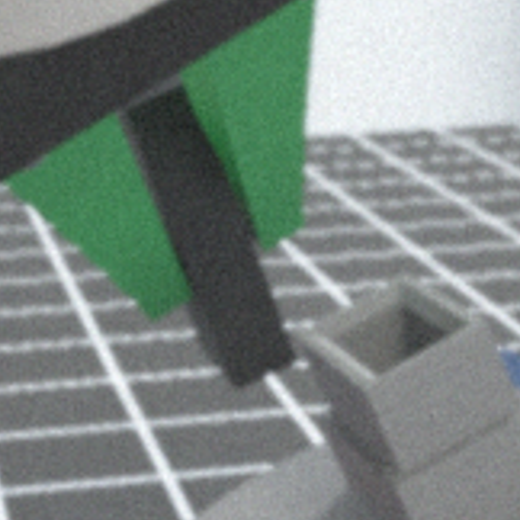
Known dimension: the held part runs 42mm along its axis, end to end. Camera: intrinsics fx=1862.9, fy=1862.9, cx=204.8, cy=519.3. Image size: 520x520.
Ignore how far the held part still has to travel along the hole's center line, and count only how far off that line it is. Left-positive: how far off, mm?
19.1 mm
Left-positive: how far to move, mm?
-19.1 mm
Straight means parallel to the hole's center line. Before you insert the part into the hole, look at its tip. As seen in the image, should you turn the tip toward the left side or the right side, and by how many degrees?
The right side, 4 degrees
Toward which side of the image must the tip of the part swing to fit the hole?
Right
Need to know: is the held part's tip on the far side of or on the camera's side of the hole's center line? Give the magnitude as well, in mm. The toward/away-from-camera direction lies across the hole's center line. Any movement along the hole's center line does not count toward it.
far side, 7.5 mm
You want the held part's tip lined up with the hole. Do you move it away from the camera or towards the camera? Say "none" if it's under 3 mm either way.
towards
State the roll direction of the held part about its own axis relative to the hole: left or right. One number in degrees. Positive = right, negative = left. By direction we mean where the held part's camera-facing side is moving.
-2
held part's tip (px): (249, 356)
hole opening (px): (386, 328)
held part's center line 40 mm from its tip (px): (147, 96)
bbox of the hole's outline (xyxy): [324, 289, 453, 369]
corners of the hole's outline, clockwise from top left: (324, 328), (393, 289), (453, 327), (378, 369)
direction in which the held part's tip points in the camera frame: [0.35, 0.84, 0.42]
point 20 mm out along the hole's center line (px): (330, 202)
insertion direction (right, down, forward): [0.42, 0.80, 0.43]
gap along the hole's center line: 1.9 mm
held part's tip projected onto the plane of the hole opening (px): (254, 367)
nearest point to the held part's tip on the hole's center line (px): (381, 316)
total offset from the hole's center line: 20.5 mm
